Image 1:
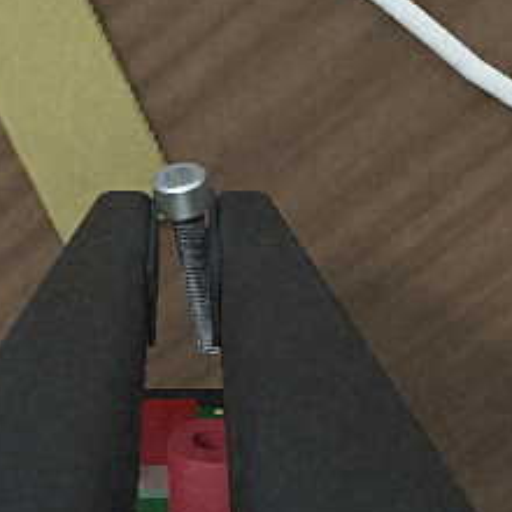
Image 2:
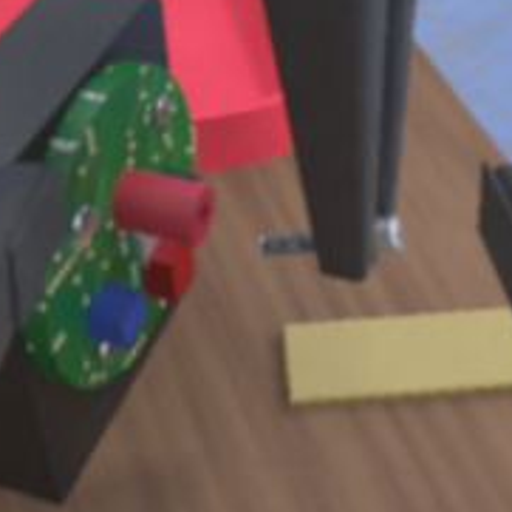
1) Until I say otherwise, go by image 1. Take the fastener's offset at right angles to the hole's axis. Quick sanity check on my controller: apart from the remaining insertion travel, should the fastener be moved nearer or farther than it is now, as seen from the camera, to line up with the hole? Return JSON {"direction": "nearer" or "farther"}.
{"direction": "nearer"}
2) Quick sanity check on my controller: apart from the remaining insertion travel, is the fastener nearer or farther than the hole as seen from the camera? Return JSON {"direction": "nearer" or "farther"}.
{"direction": "farther"}
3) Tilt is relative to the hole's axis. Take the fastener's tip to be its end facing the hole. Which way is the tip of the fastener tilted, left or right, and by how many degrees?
Right, 10 degrees
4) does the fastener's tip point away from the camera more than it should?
yes
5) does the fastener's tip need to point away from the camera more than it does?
no
